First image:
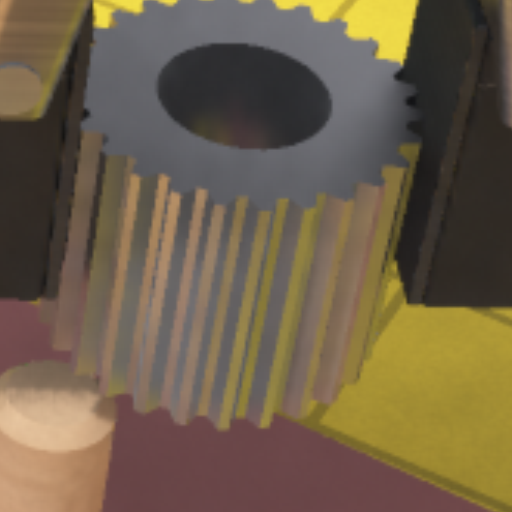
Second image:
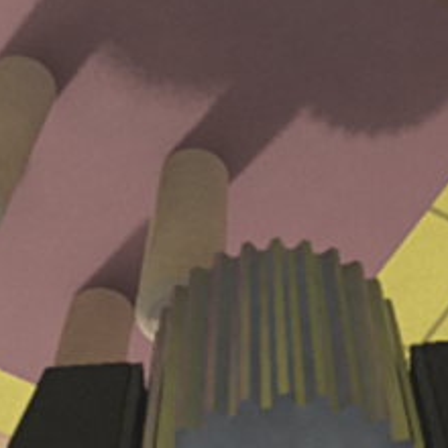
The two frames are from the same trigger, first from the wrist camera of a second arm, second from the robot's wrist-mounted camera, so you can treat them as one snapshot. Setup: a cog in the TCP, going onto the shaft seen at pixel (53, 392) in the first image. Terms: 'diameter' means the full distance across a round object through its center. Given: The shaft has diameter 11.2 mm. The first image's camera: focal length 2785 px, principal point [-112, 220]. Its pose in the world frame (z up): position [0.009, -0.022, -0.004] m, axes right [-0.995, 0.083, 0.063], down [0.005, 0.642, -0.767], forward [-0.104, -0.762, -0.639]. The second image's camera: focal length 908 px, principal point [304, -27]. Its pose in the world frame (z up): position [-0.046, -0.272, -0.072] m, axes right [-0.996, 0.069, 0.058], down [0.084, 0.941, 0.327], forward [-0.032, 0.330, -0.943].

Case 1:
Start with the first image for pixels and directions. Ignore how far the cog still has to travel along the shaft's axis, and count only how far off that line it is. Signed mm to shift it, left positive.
11.6 mm
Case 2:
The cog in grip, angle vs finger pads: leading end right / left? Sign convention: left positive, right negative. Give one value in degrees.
0
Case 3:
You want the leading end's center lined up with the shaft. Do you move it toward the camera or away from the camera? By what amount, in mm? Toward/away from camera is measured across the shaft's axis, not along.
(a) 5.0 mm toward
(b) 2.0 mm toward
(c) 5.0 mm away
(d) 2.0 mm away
a
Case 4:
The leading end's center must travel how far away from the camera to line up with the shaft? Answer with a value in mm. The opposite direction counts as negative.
-5.0
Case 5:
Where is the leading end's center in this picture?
[204, 311]
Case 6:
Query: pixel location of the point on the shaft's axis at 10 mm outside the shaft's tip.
[65, 305]
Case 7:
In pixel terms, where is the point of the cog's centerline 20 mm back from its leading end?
[238, 125]
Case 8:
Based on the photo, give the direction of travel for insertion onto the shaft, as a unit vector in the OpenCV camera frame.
[-0.06, 0.77, 0.64]
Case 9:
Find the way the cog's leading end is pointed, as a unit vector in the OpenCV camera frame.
[-0.06, 0.77, 0.64]
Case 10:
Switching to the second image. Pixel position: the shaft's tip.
[178, 320]
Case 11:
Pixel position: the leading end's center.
[277, 341]
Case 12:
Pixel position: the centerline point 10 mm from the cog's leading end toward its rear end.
[280, 406]
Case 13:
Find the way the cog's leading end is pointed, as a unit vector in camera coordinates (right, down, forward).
[-0.06, -0.33, 0.94]
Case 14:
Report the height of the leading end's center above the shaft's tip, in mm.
7.6 mm
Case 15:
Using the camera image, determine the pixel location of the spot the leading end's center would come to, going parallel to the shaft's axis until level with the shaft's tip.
[275, 298]
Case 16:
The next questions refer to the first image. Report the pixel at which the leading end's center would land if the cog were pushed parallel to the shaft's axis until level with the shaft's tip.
[193, 376]
